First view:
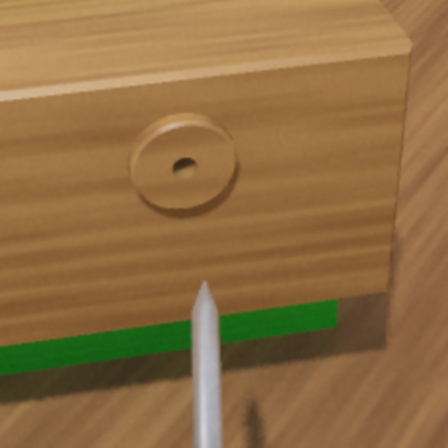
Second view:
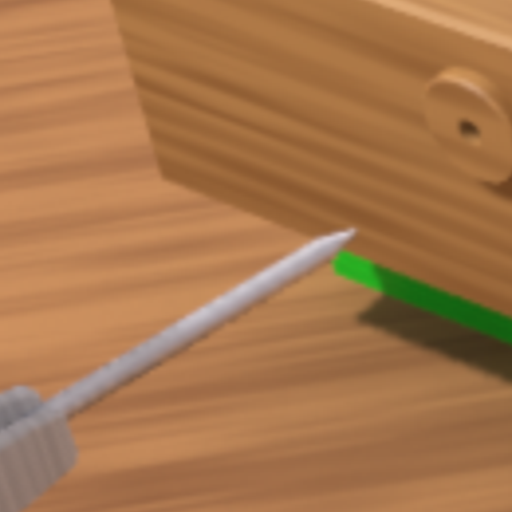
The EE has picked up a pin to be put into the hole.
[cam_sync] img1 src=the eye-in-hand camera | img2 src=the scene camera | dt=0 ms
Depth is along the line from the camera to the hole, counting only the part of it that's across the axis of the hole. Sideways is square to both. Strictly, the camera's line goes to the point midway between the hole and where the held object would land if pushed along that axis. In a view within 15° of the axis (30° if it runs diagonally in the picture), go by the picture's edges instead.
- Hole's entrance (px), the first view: [184, 168]
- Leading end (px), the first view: [204, 282]
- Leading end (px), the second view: [356, 230]
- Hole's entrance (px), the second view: [469, 132]
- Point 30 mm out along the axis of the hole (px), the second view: [259, 303]
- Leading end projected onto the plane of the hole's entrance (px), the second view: [463, 144]
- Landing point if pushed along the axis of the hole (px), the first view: [173, 182]
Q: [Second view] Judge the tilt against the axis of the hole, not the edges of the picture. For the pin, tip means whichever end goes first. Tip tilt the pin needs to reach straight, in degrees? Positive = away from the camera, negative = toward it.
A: +9°
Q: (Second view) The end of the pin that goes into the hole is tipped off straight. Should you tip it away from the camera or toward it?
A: away
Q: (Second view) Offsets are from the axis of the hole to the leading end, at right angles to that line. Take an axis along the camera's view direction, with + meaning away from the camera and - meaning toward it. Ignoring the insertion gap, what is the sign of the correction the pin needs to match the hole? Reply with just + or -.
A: -
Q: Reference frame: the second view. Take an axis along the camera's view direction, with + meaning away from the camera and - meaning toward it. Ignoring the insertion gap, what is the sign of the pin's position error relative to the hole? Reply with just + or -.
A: +
